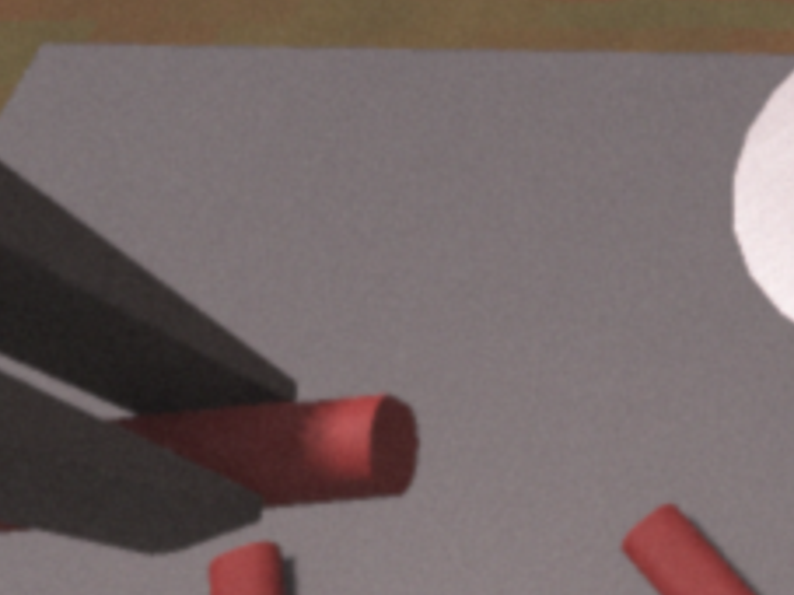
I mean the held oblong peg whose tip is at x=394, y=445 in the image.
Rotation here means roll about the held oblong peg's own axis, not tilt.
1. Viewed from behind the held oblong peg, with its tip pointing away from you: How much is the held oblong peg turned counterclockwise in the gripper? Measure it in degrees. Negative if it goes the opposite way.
-15
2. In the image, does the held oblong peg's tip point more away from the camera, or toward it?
Toward
